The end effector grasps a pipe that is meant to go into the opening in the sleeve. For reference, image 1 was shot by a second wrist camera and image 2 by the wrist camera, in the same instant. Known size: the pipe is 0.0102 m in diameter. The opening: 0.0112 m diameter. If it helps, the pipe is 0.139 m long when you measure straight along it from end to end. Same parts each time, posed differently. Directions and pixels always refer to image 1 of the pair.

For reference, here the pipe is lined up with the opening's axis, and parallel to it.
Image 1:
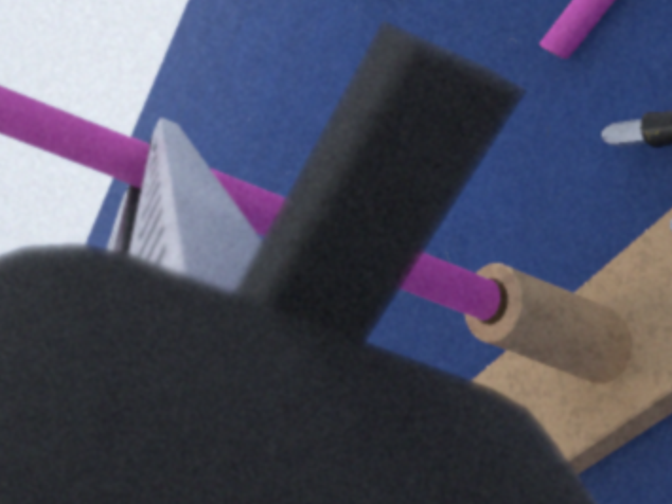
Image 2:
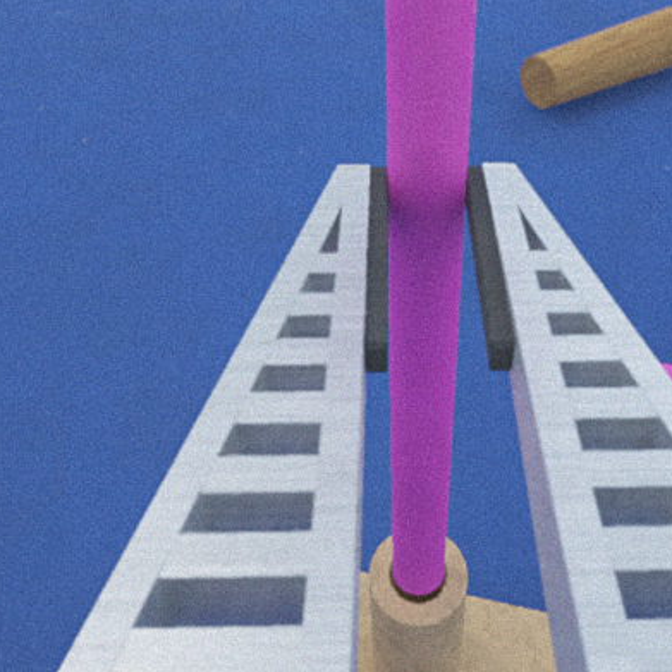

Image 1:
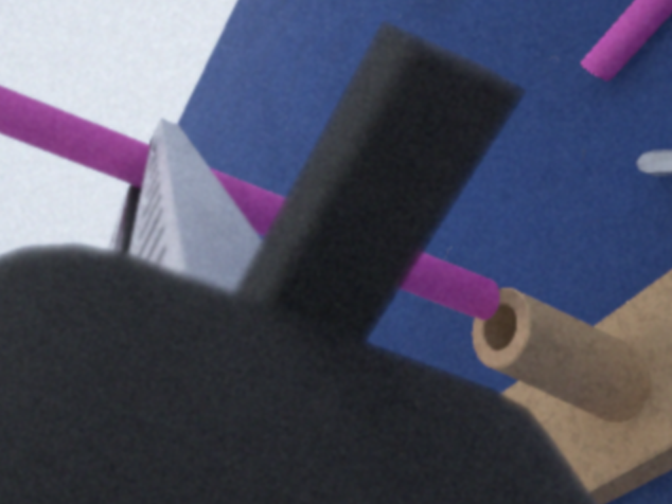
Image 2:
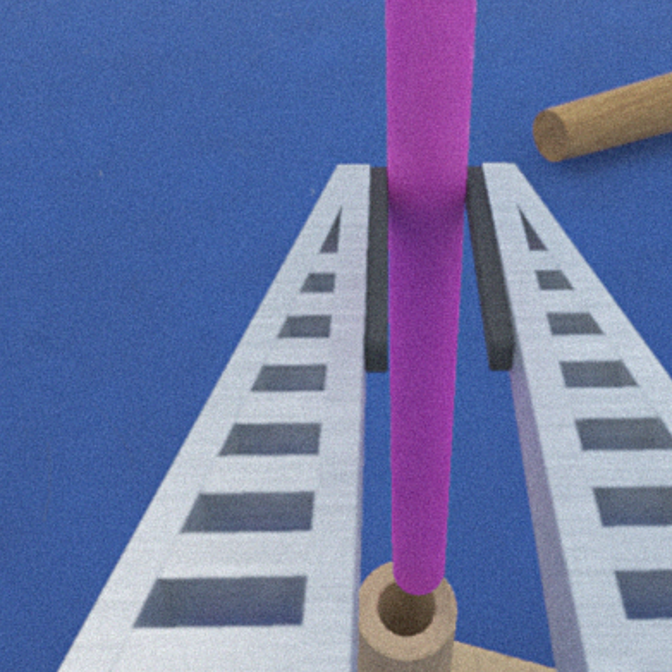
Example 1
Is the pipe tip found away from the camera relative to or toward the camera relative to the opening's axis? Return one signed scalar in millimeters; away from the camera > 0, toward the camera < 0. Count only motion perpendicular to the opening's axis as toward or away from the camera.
+4.3

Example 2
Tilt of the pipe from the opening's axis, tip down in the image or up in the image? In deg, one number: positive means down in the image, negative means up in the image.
-3

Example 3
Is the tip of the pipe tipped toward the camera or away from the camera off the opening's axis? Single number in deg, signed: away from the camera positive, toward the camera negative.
+4

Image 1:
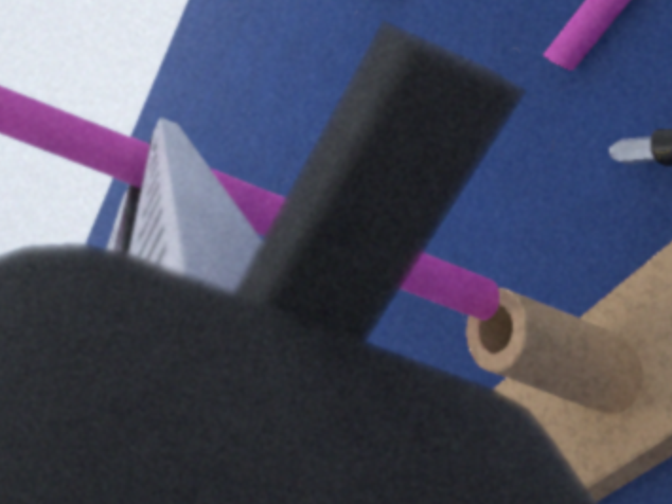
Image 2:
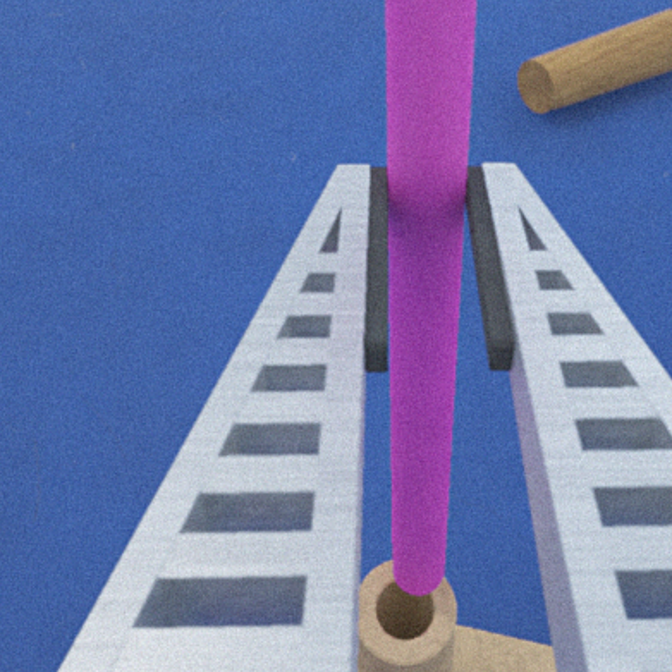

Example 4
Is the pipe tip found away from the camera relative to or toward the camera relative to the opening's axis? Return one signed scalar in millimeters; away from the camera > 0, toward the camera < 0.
+5.3

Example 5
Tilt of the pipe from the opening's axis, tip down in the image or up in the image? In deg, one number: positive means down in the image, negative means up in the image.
0

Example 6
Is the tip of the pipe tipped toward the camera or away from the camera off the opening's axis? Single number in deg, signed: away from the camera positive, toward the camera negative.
0
